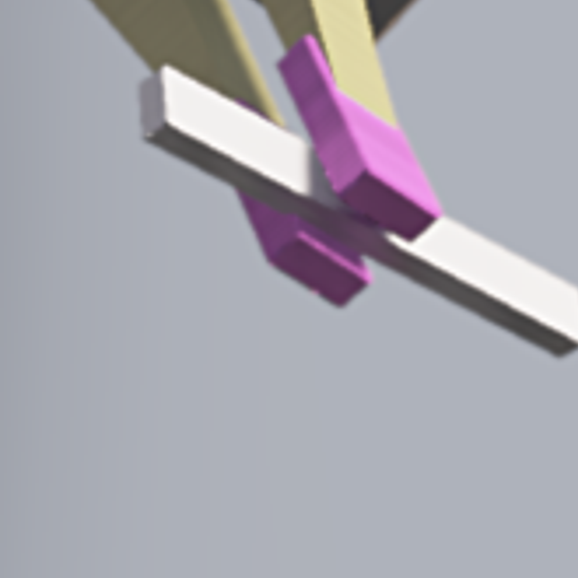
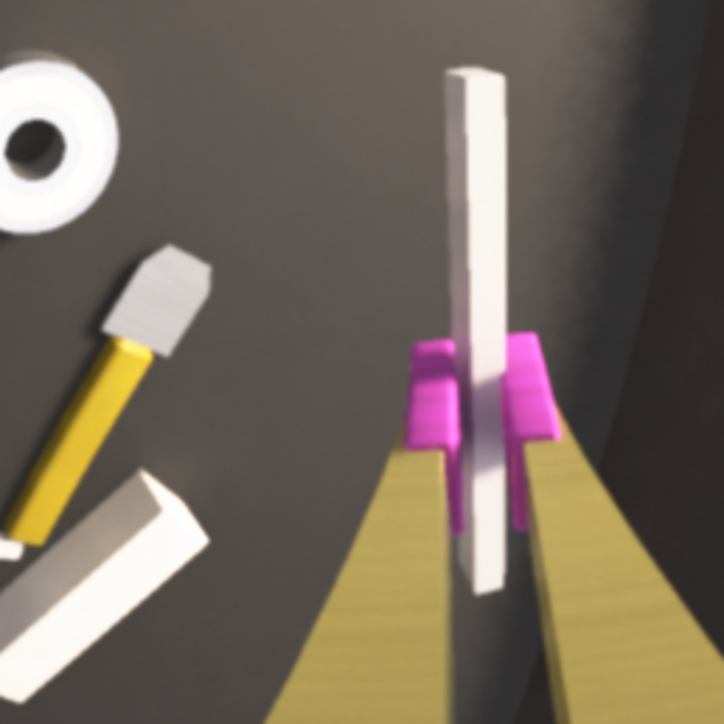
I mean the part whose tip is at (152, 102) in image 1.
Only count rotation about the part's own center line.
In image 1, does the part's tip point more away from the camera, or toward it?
Toward
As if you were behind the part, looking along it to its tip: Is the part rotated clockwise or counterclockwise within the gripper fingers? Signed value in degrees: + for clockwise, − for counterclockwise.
-18
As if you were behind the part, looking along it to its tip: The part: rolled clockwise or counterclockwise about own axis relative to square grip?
Counterclockwise
